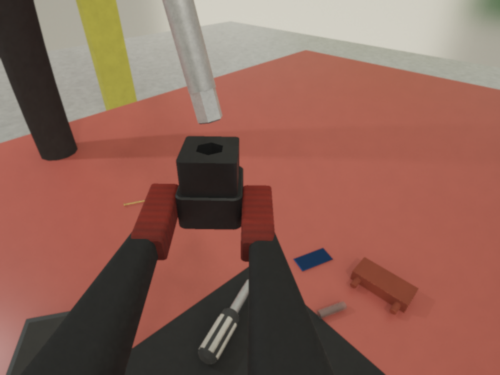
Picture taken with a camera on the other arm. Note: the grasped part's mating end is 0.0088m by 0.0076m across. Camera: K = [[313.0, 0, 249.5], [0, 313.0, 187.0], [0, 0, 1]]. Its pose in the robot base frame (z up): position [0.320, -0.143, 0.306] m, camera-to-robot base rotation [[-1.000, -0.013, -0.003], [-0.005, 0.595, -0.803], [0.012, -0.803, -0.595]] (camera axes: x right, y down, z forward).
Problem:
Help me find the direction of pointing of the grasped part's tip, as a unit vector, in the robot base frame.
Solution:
[-0.23, 0.22, -0.95]

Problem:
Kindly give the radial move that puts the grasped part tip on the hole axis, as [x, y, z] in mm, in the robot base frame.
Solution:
[-0.4, 9.3, 0.6]

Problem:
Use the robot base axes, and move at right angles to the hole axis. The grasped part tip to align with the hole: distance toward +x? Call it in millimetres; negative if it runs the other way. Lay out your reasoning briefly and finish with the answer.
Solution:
Move to the right ≈ -0.8 mm, along [-0.99, -0.13, -0.01]
Move further from the camera ≈ -9.3 mm, along [0.13, -0.99, -0.06]
x: -0.8 × -0.99 + -9.3 × 0.13 = -0.4 mm
Final answer: -0.4

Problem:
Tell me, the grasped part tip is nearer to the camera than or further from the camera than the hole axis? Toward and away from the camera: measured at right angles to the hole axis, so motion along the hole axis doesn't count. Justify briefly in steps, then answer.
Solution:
Tip at [210, 121], hole at [209, 148]
Gap along the axis ≈ 5.5 mm
Pushed straight in, it lands at [211, 136]
Its miss has a component of 12.0 px further from the camera
Scale that way ≈ 1.29 px/mm
Offset = 12.0 / 1.29 = 9.3 mm
Final answer: further

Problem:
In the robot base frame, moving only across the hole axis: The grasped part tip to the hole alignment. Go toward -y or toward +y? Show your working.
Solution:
Move to the right ≈ -0.8 mm, along [-0.99, -0.13, -0.01]
Move further from the camera ≈ -9.3 mm, along [0.13, -0.99, -0.06]
y: -0.8 × -0.13 + -9.3 × -0.99 = 9.3 mm
Final answer: +y

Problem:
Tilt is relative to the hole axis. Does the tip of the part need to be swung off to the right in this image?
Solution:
No.

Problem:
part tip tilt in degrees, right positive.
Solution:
12

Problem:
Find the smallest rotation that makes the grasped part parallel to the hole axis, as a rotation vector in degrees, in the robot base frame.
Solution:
[-9, -14, -1]

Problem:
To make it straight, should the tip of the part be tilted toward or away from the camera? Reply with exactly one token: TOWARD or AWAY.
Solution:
AWAY

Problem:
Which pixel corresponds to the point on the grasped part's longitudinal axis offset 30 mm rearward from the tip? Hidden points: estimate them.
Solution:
[183, 20]

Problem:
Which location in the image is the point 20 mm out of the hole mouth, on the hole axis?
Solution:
[206, 83]

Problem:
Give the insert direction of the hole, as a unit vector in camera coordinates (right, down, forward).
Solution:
[-0.02, 0.84, 0.54]

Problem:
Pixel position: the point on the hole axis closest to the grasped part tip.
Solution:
[208, 132]

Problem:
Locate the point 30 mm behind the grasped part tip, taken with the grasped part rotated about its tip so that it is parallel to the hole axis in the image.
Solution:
[205, 17]

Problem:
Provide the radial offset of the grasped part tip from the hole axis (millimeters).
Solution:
9.4 mm
